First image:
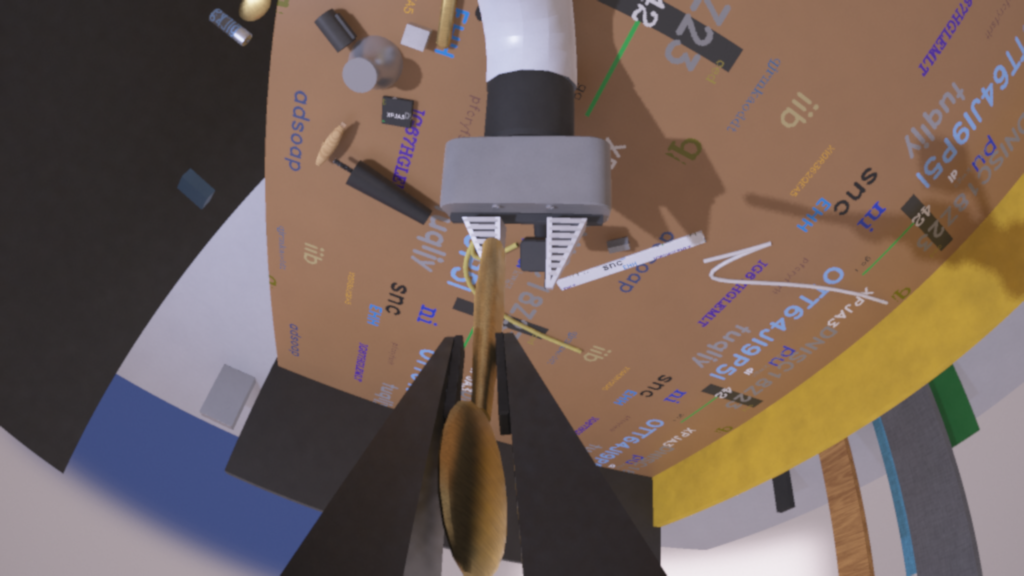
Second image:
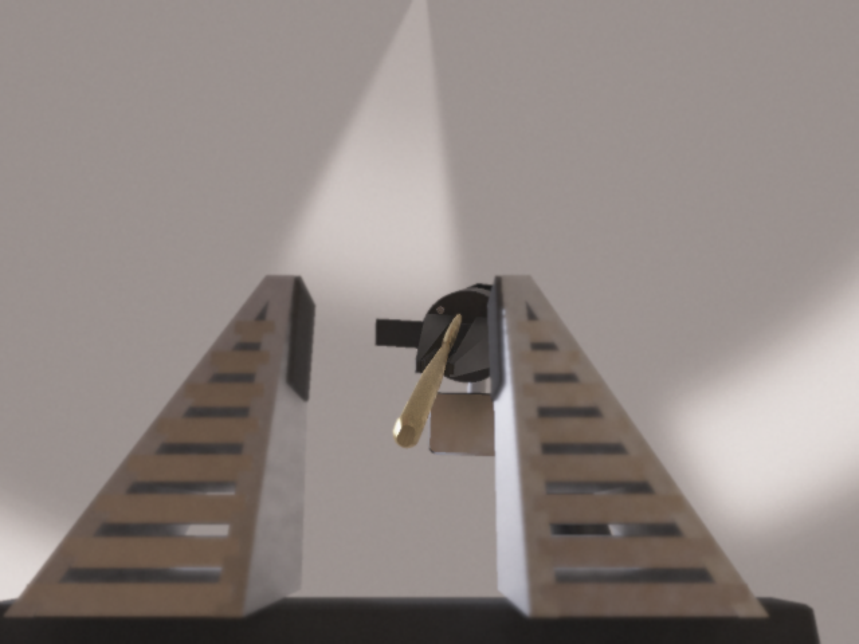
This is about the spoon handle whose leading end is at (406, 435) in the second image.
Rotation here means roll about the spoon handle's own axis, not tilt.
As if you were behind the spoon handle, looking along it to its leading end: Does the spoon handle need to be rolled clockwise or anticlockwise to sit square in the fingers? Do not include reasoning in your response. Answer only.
clockwise
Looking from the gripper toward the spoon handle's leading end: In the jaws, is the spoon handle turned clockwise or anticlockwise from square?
anticlockwise
